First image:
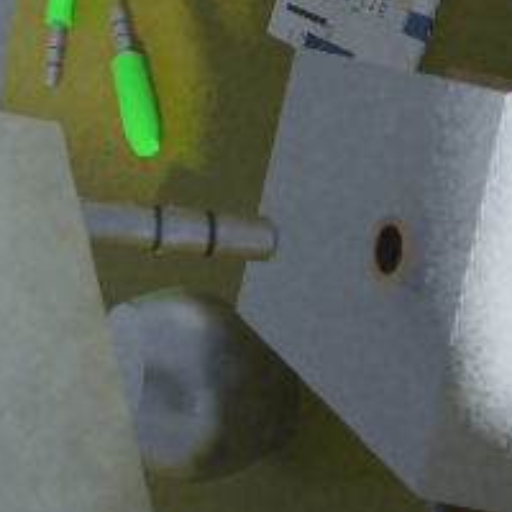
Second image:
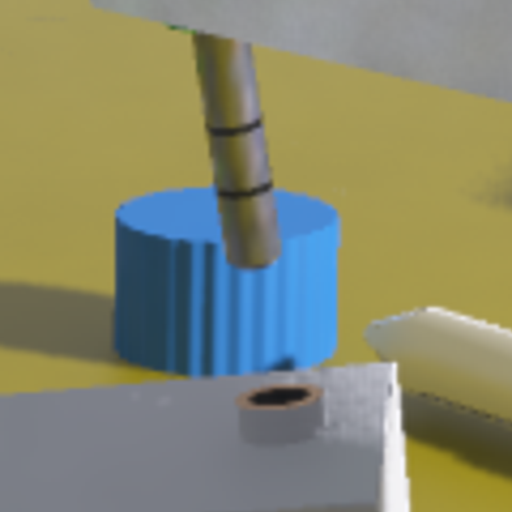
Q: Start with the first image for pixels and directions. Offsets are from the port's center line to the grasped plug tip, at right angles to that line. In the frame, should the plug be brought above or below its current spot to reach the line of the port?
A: Above

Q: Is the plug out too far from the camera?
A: Yes

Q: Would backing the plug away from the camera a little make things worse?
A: Yes

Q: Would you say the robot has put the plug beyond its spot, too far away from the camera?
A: Yes

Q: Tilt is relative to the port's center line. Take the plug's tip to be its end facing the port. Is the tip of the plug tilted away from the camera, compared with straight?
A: No

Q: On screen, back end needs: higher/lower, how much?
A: Higher, 6°
